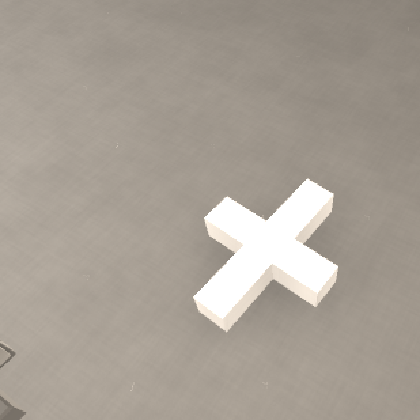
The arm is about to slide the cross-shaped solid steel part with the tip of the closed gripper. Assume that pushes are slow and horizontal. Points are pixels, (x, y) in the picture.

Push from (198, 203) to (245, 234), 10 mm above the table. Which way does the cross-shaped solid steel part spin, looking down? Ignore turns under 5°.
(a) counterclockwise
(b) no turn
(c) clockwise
b

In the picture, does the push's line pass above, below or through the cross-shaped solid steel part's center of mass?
Through it

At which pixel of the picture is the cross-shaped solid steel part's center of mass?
(269, 250)

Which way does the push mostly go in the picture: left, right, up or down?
right
